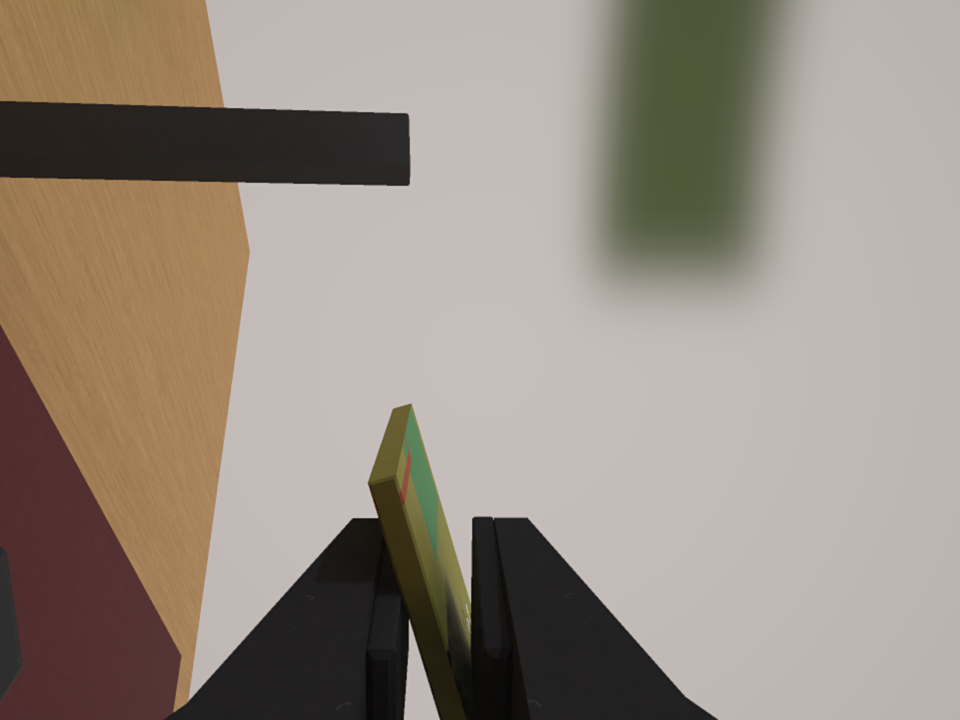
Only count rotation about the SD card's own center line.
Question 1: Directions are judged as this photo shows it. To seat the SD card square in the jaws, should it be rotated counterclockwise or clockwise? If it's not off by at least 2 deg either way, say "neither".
Clockwise

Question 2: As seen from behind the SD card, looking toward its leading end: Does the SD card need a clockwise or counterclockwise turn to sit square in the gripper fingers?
Clockwise

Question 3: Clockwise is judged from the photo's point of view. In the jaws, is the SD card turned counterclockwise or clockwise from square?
Counterclockwise
